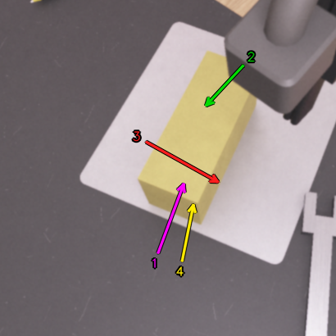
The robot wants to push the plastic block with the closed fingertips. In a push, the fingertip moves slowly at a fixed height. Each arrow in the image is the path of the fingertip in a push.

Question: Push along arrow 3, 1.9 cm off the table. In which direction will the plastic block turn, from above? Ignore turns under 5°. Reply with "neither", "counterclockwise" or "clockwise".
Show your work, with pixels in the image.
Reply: The push goes from [146, 142] to [217, 181].
In the image, it goes mostly right.
The center of mass is at [204, 137]. Projected to the push's height, it's at [204, 145].
The push's line passes below the center of mass.
Pushing right, below the center of mass, turns it counterclockwise.
Answer: counterclockwise
